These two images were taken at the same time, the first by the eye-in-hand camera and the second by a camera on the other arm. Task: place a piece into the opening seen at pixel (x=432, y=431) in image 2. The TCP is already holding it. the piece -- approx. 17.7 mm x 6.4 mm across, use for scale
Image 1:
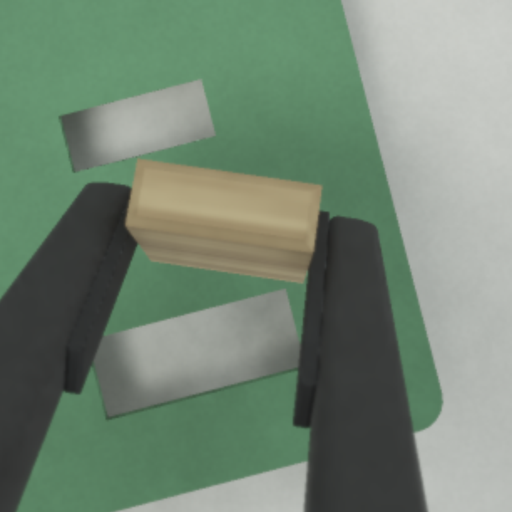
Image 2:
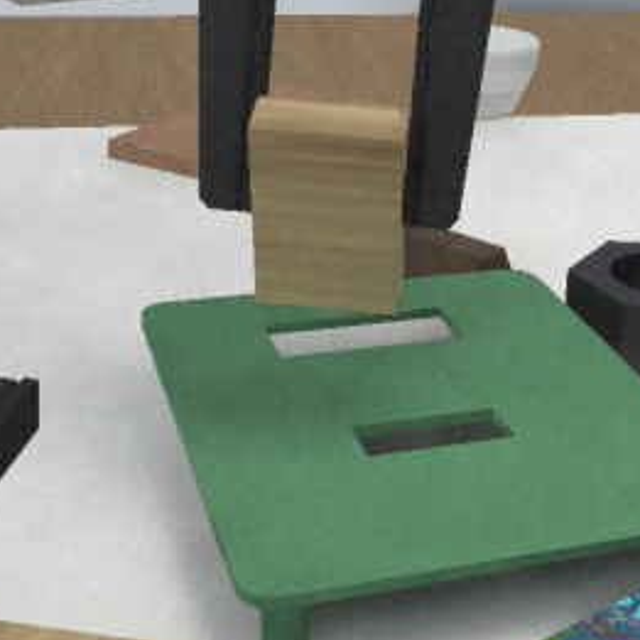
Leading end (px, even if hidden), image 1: (231, 245)
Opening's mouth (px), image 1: (137, 126)
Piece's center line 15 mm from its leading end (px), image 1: (228, 225)
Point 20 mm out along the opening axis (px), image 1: (114, 135)
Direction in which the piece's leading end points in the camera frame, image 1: [-0.03, 0.29, 0.96]
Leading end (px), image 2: (330, 297)
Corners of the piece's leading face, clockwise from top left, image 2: (271, 281), (393, 292), (390, 314), (265, 303)
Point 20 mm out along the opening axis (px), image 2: (439, 280)
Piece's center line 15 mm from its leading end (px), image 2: (329, 202)
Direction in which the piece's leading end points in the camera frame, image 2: [-0.06, 0.77, 0.63]
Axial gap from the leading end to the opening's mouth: 12 mm
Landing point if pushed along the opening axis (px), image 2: (329, 382)
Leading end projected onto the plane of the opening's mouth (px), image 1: (235, 231)
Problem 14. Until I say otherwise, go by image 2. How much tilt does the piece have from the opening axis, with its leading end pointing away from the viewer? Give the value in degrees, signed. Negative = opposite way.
+17
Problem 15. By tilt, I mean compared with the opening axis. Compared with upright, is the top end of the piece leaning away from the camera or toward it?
toward
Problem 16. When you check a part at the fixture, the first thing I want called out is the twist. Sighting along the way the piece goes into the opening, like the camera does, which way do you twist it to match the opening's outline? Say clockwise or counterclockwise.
counterclockwise
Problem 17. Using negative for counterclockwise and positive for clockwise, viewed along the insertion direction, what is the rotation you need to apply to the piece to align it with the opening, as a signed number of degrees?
-23°
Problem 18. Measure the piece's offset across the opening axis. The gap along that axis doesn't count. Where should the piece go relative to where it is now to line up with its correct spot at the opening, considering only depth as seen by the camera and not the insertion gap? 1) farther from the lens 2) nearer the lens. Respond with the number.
2
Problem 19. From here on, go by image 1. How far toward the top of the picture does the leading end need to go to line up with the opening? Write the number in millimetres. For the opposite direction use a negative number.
+13
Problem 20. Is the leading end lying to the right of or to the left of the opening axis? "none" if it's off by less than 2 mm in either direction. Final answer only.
Right
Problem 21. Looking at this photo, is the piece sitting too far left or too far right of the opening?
It's sitting too far right.
